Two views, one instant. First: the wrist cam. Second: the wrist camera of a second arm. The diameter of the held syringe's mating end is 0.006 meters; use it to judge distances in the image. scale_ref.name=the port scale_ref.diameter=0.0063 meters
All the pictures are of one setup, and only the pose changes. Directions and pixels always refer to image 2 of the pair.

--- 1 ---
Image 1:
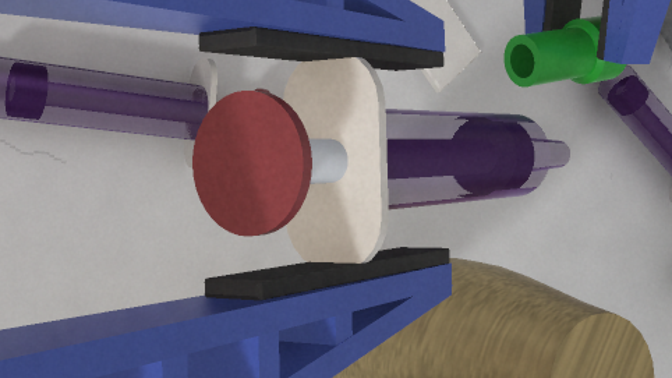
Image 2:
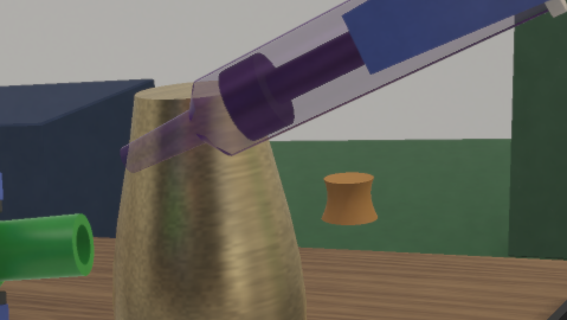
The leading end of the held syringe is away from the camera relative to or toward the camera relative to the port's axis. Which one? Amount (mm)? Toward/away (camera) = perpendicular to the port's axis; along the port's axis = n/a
away, 14.7 mm
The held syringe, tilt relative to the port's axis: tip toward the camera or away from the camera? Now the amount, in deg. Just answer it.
away, 12 degrees
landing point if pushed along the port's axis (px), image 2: (104, 162)

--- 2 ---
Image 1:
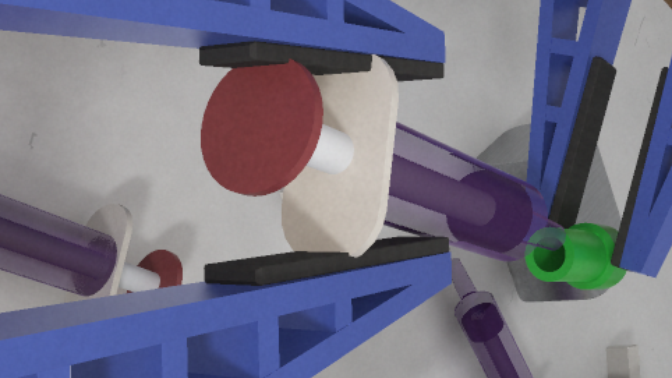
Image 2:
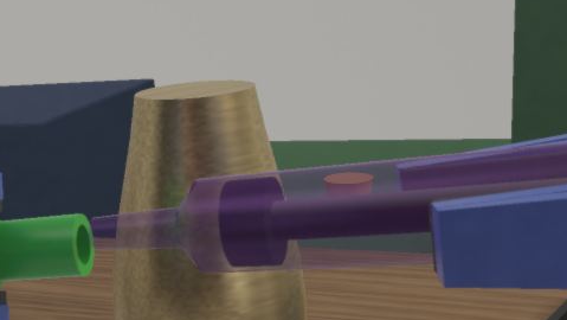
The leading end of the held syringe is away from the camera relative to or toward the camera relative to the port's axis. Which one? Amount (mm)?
toward, 3.4 mm
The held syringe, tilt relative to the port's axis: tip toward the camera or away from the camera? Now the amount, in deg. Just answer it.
away, 7 degrees
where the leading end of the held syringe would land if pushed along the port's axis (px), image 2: (75, 235)

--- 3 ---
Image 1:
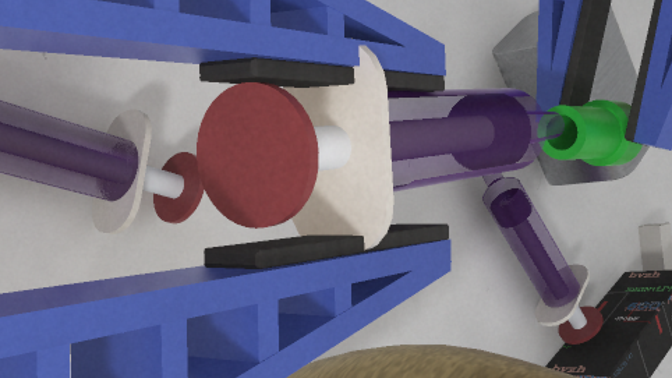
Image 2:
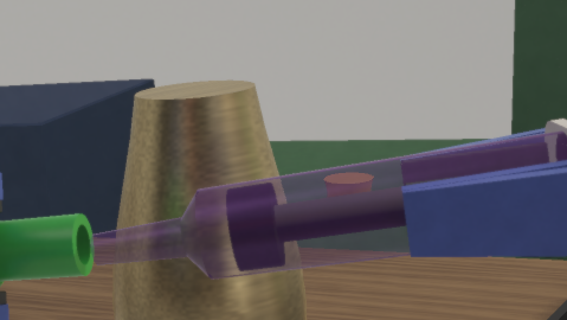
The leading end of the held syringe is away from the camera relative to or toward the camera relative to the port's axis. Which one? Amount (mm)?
toward, 1.2 mm
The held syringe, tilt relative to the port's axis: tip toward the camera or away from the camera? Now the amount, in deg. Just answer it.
toward, 2 degrees
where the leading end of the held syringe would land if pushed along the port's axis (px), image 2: (81, 250)

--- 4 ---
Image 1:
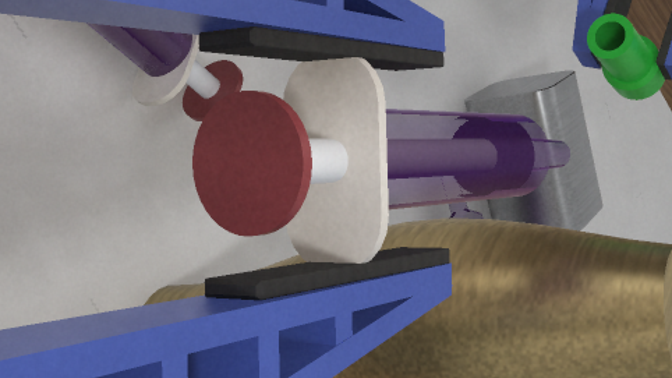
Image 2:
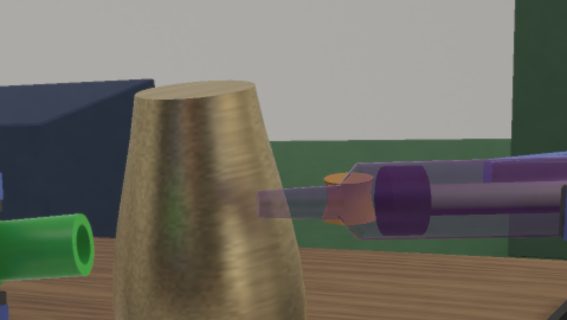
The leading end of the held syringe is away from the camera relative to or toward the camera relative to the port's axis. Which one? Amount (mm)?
away, 29.9 mm
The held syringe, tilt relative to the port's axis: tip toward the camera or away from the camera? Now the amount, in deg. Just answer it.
toward, 16 degrees
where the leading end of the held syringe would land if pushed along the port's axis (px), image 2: (135, 215)
